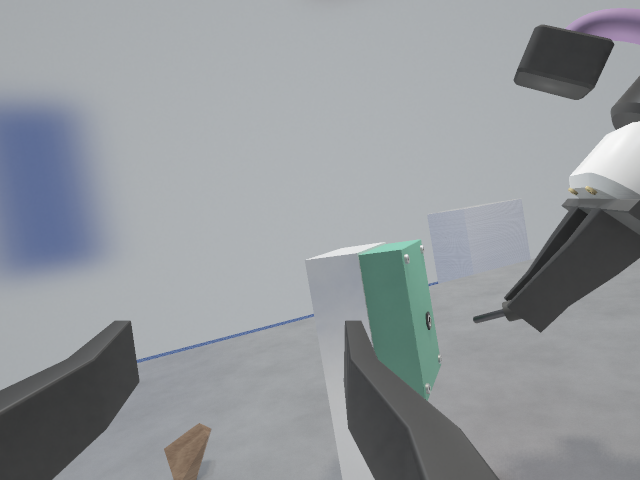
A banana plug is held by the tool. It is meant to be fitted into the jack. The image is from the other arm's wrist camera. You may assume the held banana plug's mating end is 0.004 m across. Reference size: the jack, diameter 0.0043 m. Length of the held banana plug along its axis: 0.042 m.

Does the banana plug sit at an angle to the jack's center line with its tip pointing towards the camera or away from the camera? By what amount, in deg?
Unclear from this view: somewhere between 7.0° towards and 25.0° away. I'd look again from closer, or from another side.
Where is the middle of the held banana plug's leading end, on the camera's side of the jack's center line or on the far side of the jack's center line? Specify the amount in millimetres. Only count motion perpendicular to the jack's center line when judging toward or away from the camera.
Hard to tell from this view: somewhere between 4.0 mm to the far side and 16.0 mm to the far side. A closer look or another angle would help.
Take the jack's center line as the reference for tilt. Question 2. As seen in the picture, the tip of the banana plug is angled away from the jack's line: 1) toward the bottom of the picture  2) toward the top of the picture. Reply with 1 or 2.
1
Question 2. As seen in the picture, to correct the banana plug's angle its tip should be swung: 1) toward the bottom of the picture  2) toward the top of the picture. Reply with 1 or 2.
2
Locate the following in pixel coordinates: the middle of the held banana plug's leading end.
[474, 320]
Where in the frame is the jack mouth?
[429, 320]
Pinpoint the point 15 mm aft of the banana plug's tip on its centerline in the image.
[501, 313]
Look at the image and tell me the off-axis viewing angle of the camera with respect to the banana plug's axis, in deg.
69.9°
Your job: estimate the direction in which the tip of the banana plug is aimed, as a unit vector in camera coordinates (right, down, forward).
[-0.73, 0.36, 0.58]
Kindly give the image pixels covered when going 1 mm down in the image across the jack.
1.8
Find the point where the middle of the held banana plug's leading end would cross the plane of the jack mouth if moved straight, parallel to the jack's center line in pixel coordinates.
[432, 322]
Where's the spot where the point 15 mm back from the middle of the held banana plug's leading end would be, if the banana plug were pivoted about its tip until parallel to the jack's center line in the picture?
[503, 318]
